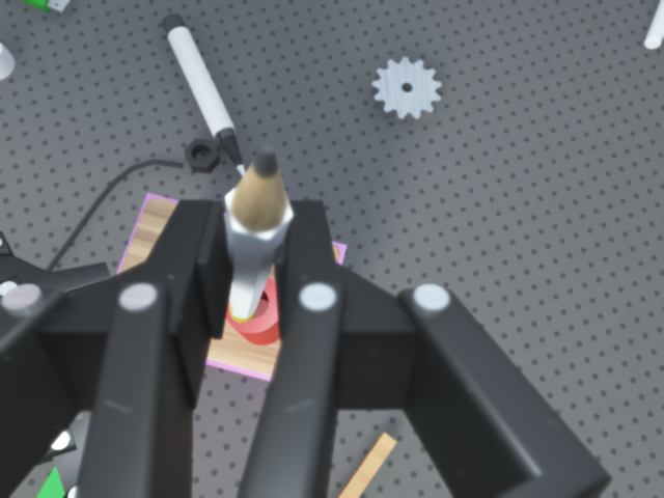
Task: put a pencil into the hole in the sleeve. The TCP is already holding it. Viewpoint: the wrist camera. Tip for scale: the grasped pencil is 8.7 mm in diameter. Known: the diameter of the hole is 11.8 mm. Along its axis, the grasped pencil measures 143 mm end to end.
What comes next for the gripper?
Tilt the pencil's top 8° to the left and 3° toward the top of the picture, pivoting on its bottom. Move the pencil 3.5 mm to the right and 3.0 mm toward the top of the picture. Then slide it straight in.

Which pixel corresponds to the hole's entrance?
[252, 302]

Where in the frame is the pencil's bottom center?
[242, 310]

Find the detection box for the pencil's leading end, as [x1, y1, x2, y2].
[232, 301, 251, 319]

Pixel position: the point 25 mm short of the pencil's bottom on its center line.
[243, 301]

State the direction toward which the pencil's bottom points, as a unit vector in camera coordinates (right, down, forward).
[-0.18, 0.22, 0.96]

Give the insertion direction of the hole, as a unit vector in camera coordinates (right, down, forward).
[-0.05, 0.27, 0.96]

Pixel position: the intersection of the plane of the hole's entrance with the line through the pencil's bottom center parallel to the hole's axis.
[242, 310]

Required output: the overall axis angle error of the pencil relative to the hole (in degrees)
8
